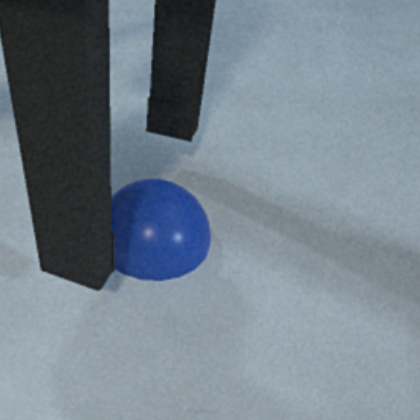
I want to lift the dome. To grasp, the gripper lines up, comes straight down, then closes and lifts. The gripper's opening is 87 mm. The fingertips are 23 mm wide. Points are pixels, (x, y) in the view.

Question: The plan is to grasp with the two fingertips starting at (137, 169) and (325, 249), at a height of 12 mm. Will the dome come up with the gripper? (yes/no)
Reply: no
